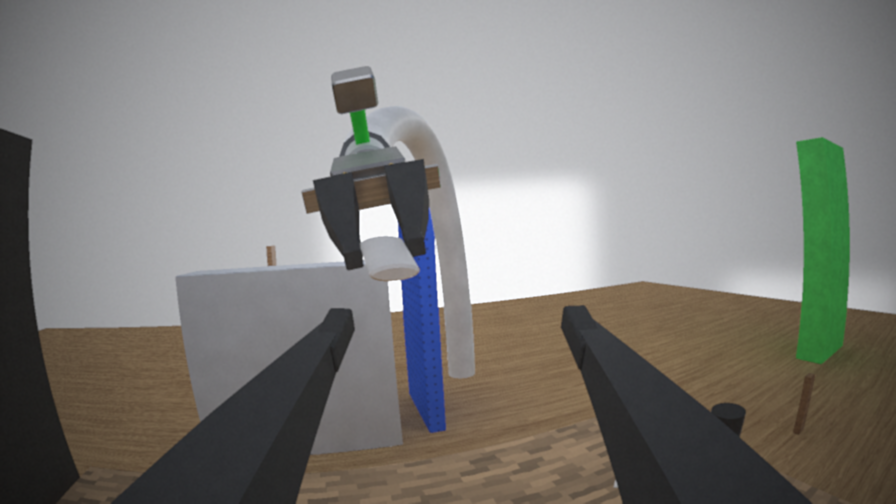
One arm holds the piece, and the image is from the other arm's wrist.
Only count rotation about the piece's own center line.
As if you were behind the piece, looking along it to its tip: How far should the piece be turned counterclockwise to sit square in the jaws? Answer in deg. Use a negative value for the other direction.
-10
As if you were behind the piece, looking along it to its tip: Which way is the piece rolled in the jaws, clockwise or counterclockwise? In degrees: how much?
10° counterclockwise
